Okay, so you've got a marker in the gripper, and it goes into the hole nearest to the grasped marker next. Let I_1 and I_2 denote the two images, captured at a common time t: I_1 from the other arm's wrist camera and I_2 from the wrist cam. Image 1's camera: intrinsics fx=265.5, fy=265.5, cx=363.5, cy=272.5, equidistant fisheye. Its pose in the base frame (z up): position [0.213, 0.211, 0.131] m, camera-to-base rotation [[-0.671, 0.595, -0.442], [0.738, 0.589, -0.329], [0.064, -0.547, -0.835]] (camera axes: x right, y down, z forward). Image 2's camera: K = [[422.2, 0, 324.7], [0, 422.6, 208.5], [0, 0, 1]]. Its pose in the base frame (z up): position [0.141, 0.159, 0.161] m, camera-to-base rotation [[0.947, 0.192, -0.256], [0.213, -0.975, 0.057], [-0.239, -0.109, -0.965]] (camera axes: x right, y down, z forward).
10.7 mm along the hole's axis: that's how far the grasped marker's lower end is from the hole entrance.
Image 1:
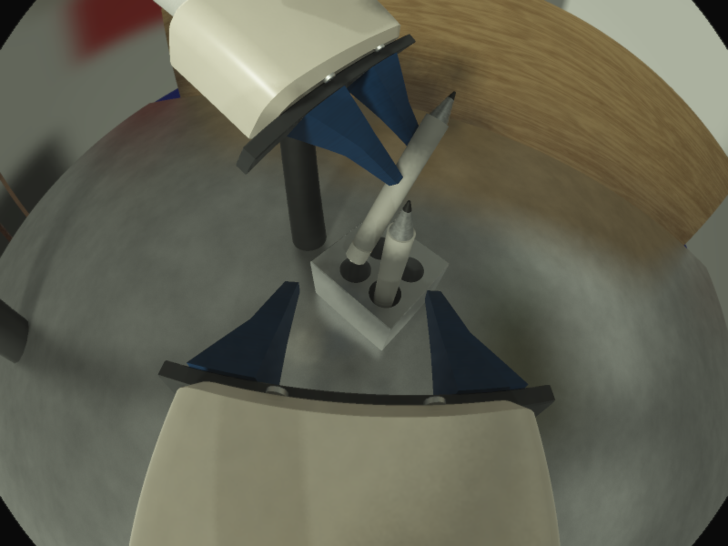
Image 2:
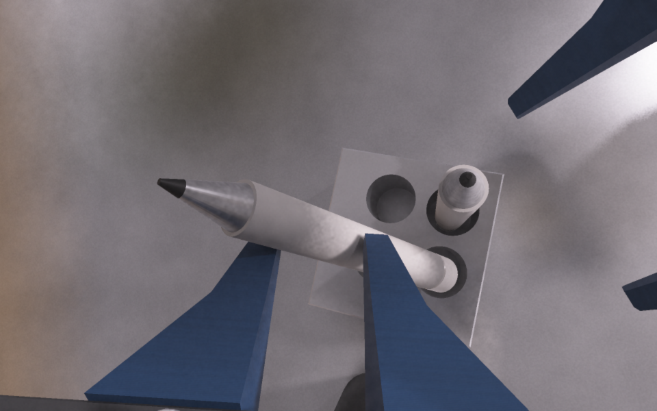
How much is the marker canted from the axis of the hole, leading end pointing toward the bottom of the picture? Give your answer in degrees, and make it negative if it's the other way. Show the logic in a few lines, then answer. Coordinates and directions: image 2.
Leading end at x=442, y=274
50 mm back along its center line: x=348, y=244
If it were straight, that would be at x=449, y=284
The difference has a component of 39.4 px toward the top of the picture
At about 4.21 px/mm, that's 39.4 / 4.21 = 9.4 mm
Its rear end leans asin(9.4 / 50) = 11° that way, so its leading end points toward the bottom of the picture
So: 11
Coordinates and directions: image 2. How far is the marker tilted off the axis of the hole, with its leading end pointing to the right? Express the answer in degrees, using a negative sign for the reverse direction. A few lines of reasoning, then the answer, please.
Leading end at x=442, y=274
50 mm back along its center line: x=348, y=244
If it were straight, that would be at x=449, y=284
The difference has a component of 101.5 px to the left
At about 4.21 px/mm, that's 101.5 / 4.21 = 24.1 mm
Its rear end leans asin(24.1 / 50) = 29° that way, so its leading end points to the right
So: 29
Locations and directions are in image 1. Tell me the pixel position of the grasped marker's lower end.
x=354, y=258
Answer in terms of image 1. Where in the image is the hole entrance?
x=355, y=269
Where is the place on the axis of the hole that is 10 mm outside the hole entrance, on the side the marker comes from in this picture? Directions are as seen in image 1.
x=356, y=259
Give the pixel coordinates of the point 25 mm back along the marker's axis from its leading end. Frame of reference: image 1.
x=376, y=222
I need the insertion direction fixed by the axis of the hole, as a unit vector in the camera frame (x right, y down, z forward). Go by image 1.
[-0.06, 0.55, 0.83]
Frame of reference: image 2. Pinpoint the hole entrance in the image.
x=440, y=272
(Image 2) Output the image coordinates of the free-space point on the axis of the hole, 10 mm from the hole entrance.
x=440, y=273
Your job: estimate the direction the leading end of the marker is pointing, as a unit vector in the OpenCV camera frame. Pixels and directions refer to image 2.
[0.67, 0.27, 0.69]
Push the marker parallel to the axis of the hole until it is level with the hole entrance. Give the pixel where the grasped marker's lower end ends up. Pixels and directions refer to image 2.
x=441, y=273
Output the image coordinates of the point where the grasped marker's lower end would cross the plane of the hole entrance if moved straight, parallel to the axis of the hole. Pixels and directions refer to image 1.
x=354, y=269
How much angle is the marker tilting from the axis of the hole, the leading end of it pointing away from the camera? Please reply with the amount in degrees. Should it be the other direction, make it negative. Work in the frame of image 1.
-22
